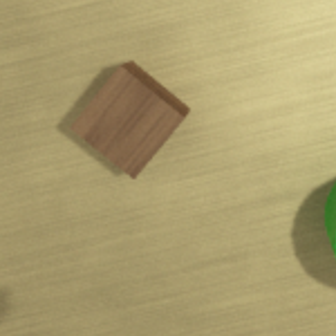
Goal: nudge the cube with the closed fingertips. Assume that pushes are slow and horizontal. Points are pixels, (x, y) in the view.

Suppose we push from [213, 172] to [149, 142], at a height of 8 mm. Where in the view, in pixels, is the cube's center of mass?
[133, 118]

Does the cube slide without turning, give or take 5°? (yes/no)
no
